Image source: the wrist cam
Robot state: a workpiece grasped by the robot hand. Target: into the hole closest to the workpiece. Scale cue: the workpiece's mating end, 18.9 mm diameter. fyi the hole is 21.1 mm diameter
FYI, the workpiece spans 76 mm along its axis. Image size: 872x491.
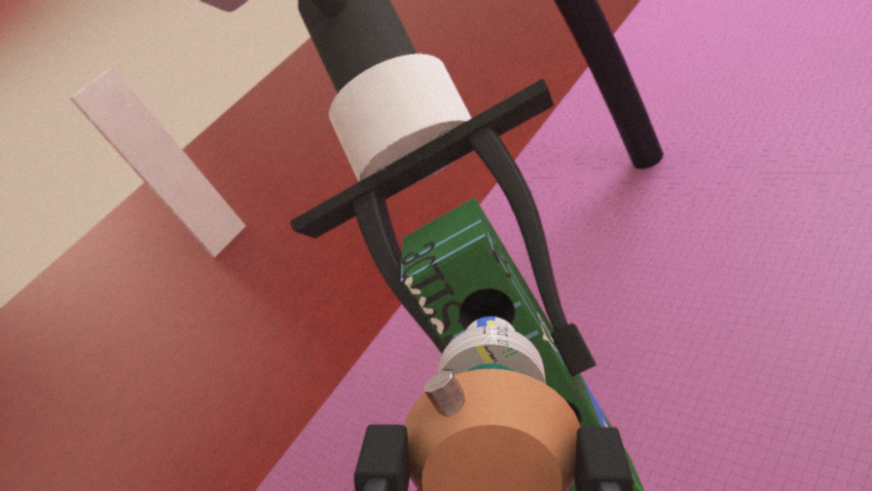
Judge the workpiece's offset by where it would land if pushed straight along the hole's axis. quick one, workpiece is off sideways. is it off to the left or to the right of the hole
to the left
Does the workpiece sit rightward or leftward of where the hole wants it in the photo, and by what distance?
Leftward, 0.7 mm
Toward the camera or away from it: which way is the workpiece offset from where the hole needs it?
Toward
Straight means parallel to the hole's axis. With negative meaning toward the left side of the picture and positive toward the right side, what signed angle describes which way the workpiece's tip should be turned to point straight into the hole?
-5°
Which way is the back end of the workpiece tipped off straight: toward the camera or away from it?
The back end is tipped toward the camera.
